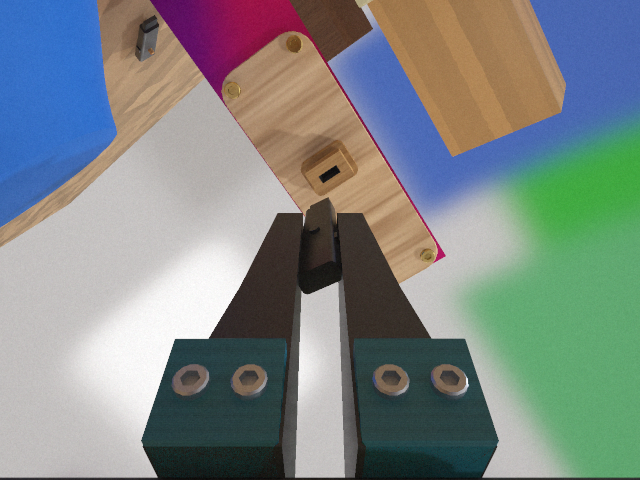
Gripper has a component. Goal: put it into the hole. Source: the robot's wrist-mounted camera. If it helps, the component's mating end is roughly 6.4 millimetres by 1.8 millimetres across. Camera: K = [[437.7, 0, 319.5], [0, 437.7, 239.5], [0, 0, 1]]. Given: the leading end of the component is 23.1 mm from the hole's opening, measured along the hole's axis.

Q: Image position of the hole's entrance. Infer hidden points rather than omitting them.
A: (329, 174)
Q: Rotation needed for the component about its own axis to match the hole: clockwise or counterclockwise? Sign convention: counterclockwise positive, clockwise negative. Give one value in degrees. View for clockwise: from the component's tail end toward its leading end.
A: +6
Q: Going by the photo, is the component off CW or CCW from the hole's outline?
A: It's off 6° CW.
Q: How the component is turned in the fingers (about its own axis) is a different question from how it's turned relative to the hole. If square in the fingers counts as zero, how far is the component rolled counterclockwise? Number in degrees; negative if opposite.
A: +27
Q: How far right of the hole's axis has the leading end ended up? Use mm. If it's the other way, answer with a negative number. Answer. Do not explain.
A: -3
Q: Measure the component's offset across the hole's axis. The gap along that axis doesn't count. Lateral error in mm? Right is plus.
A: -3 mm
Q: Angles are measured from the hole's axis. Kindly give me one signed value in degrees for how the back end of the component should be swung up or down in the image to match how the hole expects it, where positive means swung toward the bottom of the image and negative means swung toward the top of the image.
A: -4°
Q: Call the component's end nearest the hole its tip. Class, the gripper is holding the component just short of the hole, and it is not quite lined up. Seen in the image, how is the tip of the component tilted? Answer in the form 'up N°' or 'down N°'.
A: up 4°
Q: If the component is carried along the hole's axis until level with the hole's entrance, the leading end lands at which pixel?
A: (321, 185)
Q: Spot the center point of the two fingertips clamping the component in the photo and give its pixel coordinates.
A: (319, 222)
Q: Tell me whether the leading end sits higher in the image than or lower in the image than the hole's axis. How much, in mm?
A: lower, 4 mm
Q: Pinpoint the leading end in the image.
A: (320, 203)
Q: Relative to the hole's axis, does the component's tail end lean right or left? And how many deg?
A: 0°
